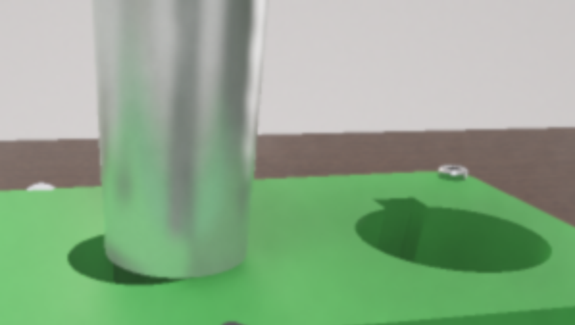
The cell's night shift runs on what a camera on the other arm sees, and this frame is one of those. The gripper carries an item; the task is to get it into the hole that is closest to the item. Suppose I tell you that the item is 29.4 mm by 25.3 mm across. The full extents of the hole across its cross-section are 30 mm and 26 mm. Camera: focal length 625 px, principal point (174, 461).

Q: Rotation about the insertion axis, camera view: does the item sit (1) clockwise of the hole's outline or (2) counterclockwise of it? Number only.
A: 2
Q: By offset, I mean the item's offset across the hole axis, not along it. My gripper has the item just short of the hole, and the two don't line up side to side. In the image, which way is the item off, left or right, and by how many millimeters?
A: Right, 7 mm
